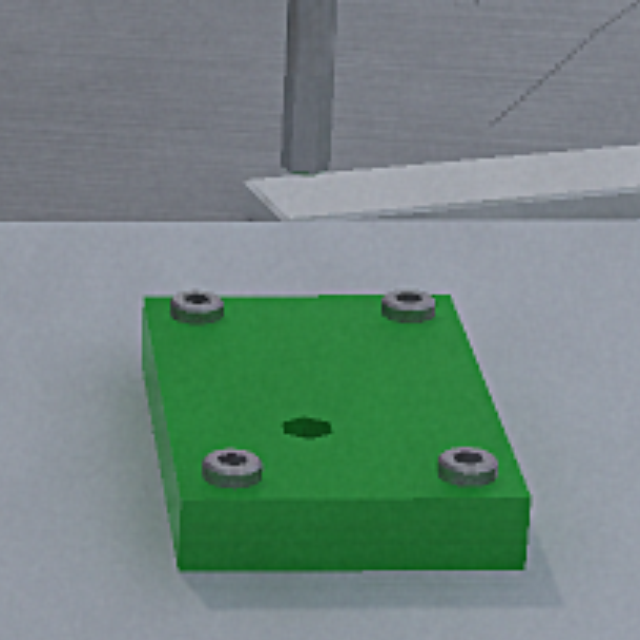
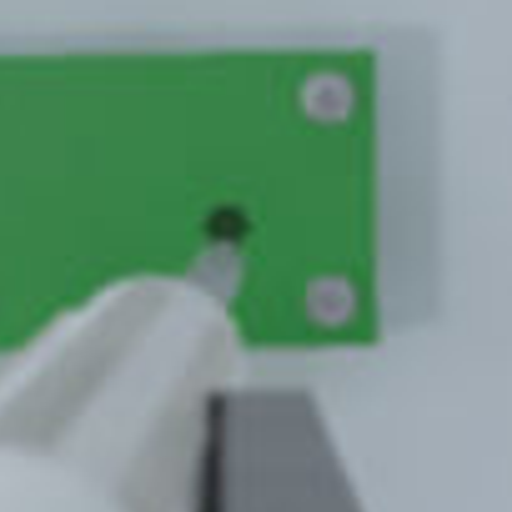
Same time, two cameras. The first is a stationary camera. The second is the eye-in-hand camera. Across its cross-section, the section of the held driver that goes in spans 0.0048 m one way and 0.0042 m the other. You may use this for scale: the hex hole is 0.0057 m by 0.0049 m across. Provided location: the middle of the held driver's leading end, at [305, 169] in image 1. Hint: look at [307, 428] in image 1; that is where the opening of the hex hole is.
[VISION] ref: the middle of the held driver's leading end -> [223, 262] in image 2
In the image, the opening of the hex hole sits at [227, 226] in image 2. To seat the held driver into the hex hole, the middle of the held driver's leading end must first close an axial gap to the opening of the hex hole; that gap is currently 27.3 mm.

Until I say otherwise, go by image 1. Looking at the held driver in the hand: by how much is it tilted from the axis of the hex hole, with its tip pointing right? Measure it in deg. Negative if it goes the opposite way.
0

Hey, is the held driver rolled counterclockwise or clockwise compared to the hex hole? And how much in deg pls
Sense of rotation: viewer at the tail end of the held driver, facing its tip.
Hard to tell from this view: probably between 4° counterclockwise and 32° counterclockwise. A closer look or another angle would help.

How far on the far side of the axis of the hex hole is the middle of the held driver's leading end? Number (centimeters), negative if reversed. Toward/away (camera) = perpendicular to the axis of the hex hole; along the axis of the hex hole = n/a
-0.03

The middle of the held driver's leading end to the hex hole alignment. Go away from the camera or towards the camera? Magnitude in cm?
0.03 cm away

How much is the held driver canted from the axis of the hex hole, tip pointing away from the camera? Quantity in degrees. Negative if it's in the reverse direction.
-3

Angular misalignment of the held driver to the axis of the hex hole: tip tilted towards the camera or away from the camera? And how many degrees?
3° towards

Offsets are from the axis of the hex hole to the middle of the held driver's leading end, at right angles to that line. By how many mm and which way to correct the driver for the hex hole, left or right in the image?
1.5 mm right
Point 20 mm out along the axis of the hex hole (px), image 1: [317, 240]
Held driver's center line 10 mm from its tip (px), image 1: [309, 68]
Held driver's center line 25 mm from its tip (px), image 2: [206, 288]
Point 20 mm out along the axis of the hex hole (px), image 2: [224, 241]
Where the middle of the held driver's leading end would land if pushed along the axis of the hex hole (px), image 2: [227, 240]
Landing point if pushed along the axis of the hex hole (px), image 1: [291, 428]

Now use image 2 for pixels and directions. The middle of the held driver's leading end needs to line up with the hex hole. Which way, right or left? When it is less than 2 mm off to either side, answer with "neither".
neither
